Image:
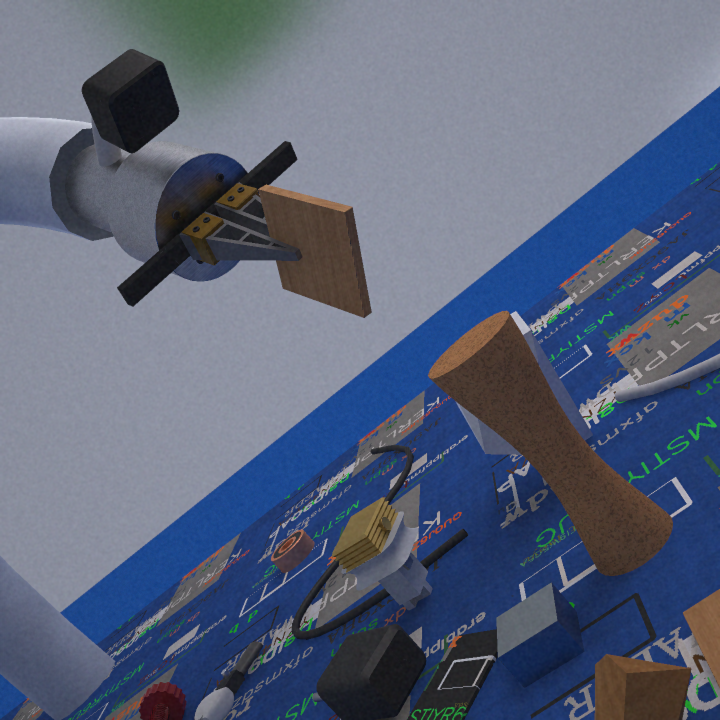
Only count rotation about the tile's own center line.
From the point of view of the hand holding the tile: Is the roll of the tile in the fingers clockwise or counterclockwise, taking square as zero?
Counterclockwise

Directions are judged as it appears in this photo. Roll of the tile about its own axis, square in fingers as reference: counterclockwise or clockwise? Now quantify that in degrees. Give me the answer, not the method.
Clockwise, 12°
